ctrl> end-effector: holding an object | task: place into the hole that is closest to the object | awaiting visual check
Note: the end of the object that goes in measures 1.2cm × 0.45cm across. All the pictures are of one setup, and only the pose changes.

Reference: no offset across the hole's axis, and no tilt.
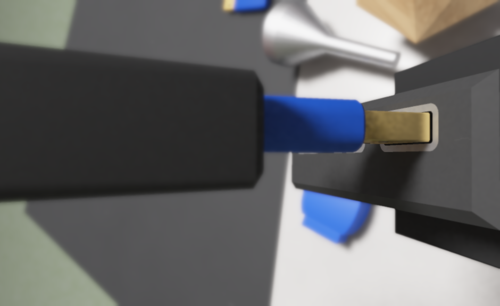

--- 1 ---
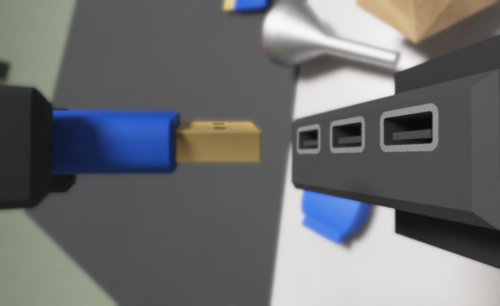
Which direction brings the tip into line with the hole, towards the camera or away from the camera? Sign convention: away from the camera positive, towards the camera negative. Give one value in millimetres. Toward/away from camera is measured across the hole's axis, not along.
0
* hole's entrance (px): (406, 129)

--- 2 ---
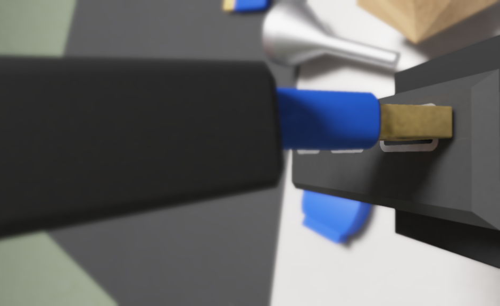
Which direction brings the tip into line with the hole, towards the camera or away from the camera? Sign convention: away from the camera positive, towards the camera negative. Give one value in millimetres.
5
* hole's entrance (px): (406, 129)

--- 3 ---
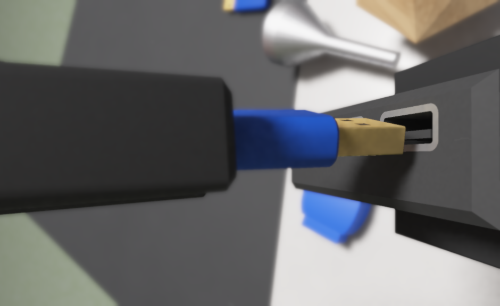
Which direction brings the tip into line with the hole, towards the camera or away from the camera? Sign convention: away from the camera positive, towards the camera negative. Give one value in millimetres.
-2
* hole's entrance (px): (406, 129)

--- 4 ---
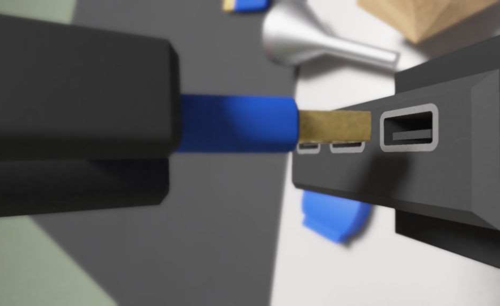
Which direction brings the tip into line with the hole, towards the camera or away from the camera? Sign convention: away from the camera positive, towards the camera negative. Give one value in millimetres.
0
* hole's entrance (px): (406, 129)

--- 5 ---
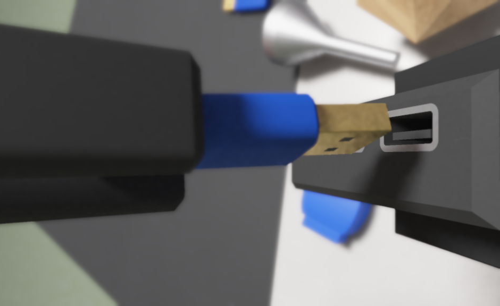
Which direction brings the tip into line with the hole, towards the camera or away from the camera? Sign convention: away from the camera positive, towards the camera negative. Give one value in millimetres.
1
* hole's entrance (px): (406, 129)

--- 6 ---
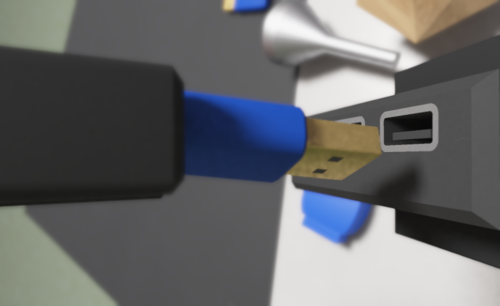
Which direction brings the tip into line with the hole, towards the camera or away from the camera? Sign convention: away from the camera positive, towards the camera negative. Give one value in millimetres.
2
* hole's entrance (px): (406, 129)

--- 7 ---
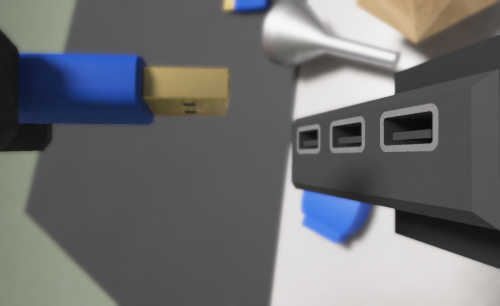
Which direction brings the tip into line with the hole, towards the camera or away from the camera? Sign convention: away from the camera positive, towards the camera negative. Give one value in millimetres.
-2
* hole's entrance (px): (406, 129)
